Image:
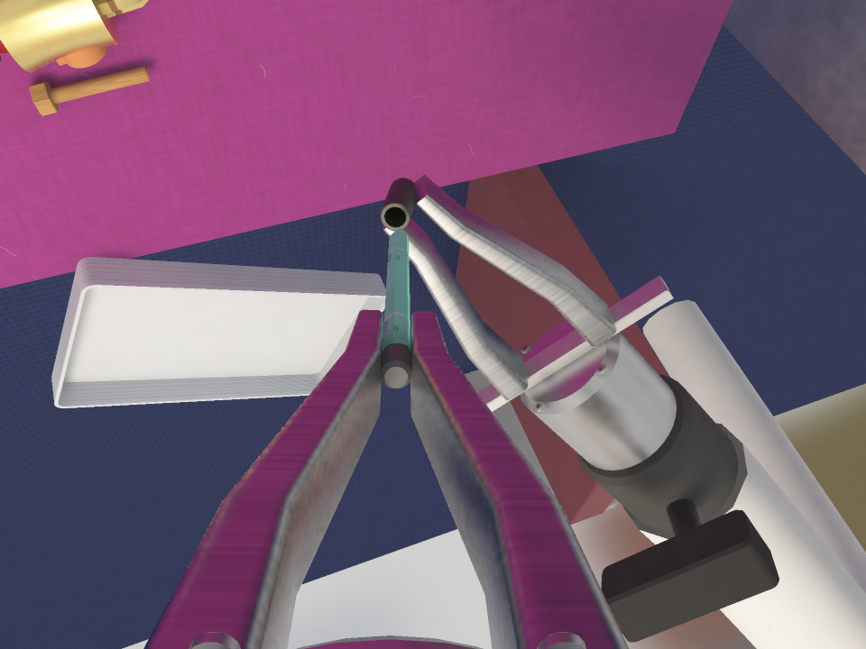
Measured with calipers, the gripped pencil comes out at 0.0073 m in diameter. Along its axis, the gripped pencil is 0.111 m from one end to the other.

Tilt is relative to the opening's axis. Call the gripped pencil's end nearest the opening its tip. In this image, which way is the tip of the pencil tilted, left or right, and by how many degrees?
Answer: Left, 4 degrees
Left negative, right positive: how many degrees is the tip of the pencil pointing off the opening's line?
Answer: -4°
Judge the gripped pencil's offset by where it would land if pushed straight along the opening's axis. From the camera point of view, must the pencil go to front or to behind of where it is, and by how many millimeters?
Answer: To front, 2 mm
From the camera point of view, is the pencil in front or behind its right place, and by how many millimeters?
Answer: Behind, 2 mm
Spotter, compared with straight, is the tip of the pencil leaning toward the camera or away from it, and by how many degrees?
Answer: Away from the camera, 6°
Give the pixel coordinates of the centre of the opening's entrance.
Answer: [395, 217]
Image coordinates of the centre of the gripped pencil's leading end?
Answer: [399, 229]
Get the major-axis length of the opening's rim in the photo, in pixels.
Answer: 22 px
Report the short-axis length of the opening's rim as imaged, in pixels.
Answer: 20 px
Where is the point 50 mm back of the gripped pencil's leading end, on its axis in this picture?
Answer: [398, 278]
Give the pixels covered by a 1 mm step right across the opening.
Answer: 2.7
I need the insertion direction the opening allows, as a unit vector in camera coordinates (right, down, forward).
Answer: [0.07, -0.49, 0.87]
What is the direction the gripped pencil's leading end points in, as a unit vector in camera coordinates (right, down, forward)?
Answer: [-0.04, -0.42, 0.91]
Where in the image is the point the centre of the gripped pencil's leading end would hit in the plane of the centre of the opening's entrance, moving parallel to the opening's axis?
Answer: [400, 225]
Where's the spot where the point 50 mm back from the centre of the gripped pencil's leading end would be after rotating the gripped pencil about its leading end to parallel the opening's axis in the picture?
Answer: [381, 291]
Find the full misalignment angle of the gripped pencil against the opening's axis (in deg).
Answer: 8°
